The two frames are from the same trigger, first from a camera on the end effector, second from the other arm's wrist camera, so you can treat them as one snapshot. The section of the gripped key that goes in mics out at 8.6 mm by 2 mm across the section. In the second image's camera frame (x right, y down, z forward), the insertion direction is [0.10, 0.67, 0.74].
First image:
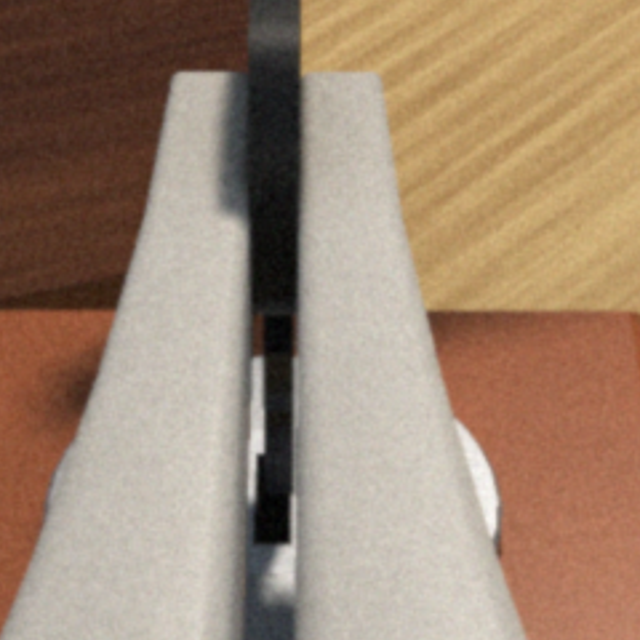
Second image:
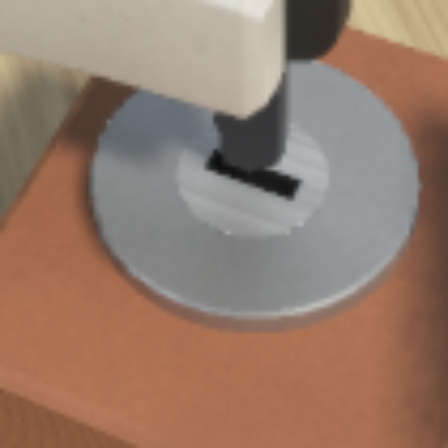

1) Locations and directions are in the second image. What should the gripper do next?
Move the gripped key 1.1 mm right. Then slide it straight in.
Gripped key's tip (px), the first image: [279, 481]
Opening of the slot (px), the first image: [273, 499]
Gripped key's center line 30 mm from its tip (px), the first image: [276, 118]
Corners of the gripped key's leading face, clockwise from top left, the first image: [265, 469], [294, 469], [294, 494], [265, 494]
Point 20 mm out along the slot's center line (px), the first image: [270, 268]
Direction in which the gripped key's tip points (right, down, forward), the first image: [0.00, 0.85, 0.53]
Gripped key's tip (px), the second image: [241, 160]
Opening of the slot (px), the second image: [252, 174]
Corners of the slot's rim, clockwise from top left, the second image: [214, 149], [302, 180], [291, 200], [203, 168]
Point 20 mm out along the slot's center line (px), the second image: [250, 43]
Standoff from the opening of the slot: 2.5 mm
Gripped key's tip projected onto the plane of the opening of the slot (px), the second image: [241, 175]
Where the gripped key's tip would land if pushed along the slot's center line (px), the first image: [280, 508]
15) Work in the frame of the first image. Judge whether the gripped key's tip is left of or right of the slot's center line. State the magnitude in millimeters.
Right, 0.5 mm
